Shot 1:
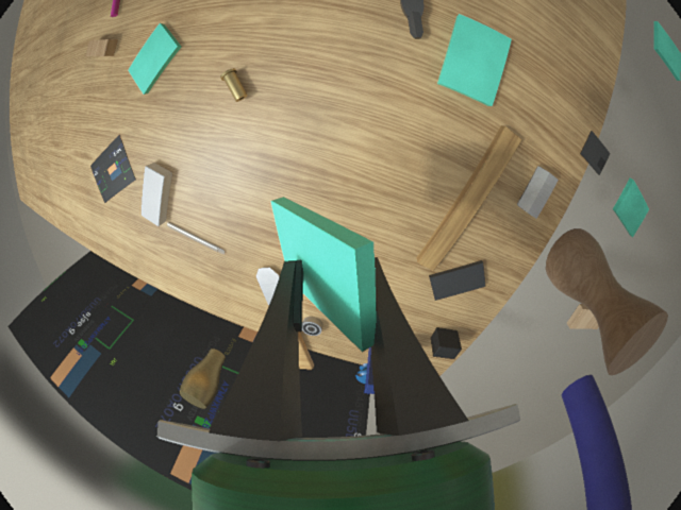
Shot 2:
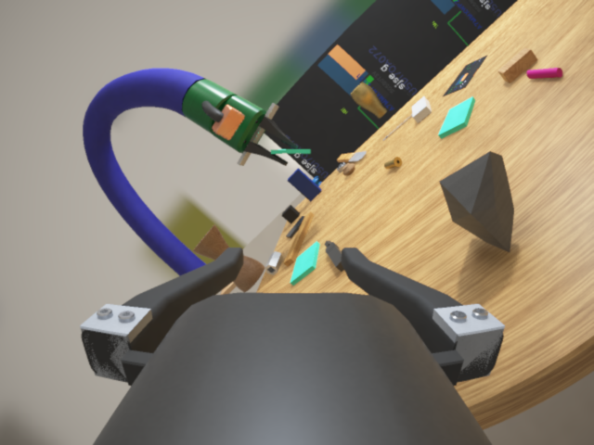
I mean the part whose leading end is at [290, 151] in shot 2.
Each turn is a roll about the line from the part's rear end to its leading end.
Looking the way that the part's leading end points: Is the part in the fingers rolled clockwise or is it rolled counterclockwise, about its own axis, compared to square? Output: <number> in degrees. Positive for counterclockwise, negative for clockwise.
-32

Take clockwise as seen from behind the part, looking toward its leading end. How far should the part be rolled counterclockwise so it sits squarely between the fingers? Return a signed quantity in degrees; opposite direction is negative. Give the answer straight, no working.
32
